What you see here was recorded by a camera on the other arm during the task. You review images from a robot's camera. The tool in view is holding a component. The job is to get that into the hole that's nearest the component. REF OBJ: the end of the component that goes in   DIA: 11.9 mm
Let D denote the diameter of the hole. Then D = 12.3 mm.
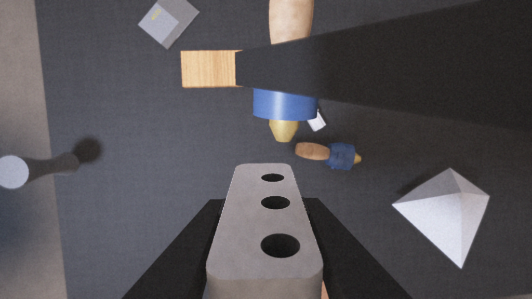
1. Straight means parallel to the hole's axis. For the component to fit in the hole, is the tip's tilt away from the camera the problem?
Yes

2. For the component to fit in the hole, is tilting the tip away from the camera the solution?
No

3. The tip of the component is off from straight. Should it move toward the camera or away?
toward

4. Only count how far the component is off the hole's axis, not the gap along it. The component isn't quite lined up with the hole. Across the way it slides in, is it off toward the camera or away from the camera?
toward

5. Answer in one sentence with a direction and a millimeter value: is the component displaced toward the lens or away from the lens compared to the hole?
It is displaced 3.2 mm toward the lens.

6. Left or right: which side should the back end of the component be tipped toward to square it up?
Left

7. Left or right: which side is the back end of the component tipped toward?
Right

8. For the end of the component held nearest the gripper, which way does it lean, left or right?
right

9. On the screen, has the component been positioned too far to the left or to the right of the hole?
It has been positioned too far to the right.

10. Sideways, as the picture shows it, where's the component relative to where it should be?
Too far right

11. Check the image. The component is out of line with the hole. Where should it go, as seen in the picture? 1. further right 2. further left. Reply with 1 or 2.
2
